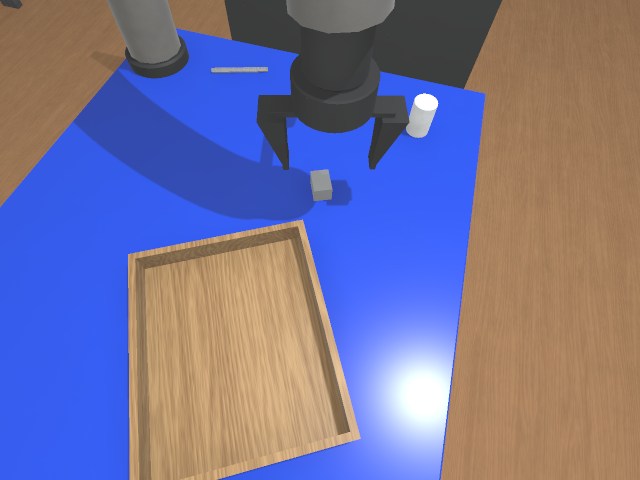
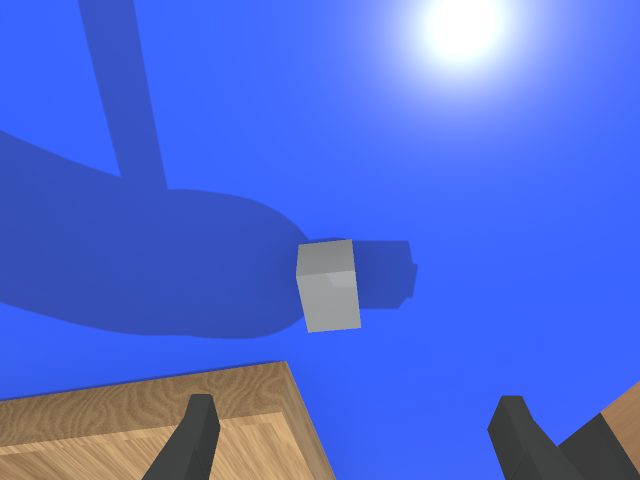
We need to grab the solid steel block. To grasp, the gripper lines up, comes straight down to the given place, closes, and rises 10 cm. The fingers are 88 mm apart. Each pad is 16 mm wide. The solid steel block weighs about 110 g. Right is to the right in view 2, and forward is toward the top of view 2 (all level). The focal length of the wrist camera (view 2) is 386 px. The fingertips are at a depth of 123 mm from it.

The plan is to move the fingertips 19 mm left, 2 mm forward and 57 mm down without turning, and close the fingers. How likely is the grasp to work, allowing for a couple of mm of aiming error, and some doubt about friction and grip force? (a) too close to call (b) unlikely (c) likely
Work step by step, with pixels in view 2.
Open fingertips: [203, 287] and [404, 287]
Their height above the table: 5 mm
Way in: clear.
The fingers overlap it by 16 mm from their tips.
Width at the pads: 23 mm
Once gripped, the pads press on it head-on.
Weight: about 110 g
Center of mass: [329, 286], 6 mm horizontally from the middle of where it's gripped
The pads can hold that.
Answer: c
